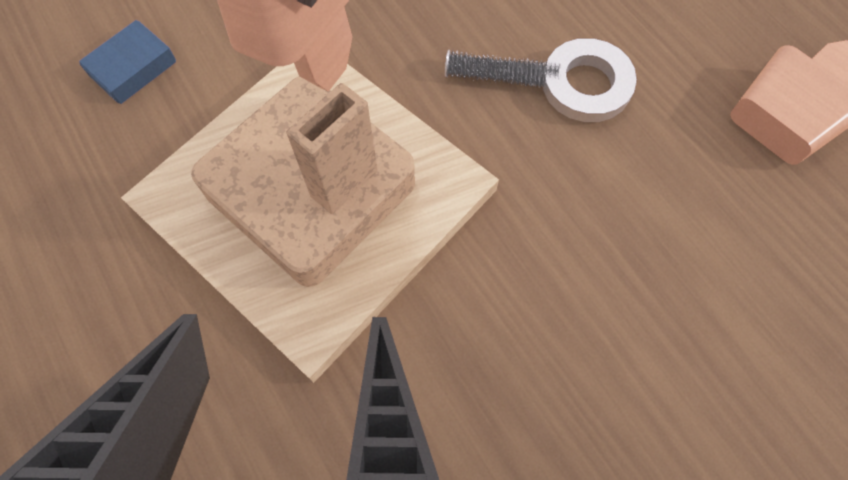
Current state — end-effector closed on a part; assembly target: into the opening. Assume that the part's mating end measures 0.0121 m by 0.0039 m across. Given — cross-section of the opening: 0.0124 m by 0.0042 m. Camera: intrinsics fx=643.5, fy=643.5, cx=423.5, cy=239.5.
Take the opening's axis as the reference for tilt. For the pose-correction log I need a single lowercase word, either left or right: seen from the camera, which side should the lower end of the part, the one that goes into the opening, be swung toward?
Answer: left

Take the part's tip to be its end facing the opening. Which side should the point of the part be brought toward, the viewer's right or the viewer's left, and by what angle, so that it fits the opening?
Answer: The viewer's left, 4°

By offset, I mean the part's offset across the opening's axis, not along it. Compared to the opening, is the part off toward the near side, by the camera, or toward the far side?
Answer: Toward the far side, 1 mm.

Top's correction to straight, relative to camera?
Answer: 7° toward the camera.

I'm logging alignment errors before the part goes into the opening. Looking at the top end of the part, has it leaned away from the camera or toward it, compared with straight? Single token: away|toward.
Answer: away

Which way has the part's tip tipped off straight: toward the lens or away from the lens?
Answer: Toward the lens, by 7°.

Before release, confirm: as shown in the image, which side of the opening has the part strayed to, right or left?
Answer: Right

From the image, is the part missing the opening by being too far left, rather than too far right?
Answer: No

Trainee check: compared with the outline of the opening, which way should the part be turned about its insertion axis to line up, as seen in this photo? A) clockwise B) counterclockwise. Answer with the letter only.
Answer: A

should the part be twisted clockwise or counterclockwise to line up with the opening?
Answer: clockwise
